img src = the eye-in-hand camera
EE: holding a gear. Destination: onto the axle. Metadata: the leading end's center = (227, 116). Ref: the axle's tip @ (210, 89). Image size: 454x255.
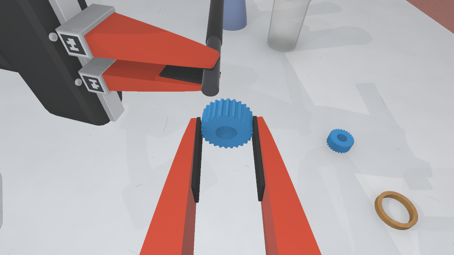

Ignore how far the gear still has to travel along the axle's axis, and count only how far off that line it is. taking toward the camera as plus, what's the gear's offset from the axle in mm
+1.8 mm
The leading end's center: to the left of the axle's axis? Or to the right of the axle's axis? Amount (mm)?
Right, 10.0 mm
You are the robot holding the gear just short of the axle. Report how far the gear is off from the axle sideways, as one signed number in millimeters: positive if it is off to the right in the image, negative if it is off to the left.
+10.0 mm
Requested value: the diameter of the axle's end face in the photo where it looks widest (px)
18 px
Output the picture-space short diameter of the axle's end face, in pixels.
14 px
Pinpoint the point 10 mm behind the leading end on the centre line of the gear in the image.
(226, 131)
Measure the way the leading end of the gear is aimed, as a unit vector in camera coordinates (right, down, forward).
[0.07, -0.77, 0.64]
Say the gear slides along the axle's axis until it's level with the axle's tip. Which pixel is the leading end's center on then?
(228, 88)
